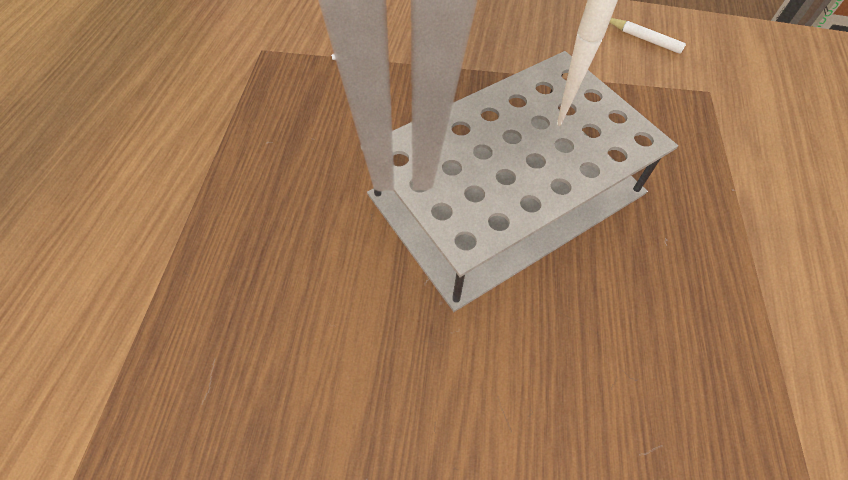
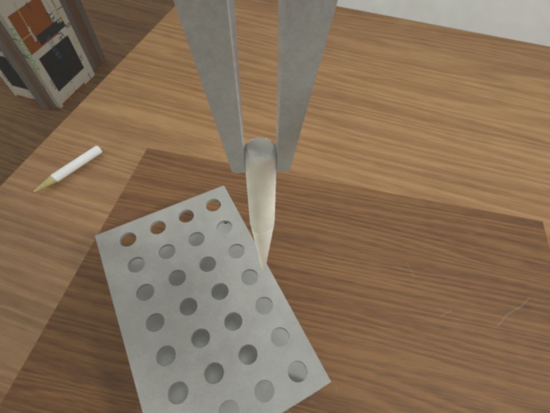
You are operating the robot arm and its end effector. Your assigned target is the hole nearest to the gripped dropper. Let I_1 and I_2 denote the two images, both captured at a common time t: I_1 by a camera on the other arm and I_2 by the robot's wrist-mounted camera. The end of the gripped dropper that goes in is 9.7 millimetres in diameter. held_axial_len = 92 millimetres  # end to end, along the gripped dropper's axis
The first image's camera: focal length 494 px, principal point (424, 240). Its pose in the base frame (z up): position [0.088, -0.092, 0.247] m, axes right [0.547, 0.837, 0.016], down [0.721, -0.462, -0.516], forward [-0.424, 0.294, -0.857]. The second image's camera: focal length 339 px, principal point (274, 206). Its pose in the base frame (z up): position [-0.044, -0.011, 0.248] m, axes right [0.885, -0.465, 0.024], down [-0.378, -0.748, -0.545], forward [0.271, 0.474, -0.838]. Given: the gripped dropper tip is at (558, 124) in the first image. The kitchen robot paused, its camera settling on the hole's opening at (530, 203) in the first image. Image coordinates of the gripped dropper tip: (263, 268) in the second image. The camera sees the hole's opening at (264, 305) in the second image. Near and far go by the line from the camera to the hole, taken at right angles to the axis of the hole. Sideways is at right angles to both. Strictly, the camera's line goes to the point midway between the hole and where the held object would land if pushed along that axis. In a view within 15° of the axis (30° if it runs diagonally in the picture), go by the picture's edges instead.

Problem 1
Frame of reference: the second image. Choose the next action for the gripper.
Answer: It's lined up and straight, so slide it straight in.
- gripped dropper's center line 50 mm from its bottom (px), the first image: (592, 28)
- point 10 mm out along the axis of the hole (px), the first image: (534, 193)
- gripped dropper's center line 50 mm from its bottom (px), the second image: (262, 219)
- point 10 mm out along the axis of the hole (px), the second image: (264, 301)
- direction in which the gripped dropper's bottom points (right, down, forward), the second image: [-0.02, 0.55, 0.84]
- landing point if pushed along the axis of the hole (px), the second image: (263, 304)
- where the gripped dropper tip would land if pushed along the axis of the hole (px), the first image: (531, 203)
